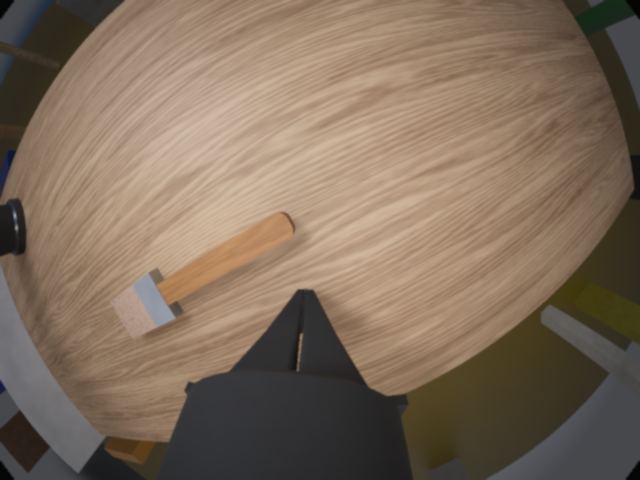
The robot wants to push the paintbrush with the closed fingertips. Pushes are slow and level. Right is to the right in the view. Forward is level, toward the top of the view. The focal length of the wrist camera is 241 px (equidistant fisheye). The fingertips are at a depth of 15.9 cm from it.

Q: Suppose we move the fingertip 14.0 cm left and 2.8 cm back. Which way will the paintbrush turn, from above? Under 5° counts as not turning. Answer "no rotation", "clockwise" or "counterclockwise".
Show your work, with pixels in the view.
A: The push goes from (305, 292) to (148, 312).
In the view, it goes mostly left.
The center of mass is at (170, 290).
The push's line passes below the center of mass.
Pushing left, below the center of mass, turns it clockwise.
Answer: clockwise

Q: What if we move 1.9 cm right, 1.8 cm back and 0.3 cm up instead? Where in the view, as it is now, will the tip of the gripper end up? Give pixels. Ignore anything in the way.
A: (334, 317)

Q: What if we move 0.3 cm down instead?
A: (306, 290)

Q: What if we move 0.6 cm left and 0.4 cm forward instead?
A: (297, 286)
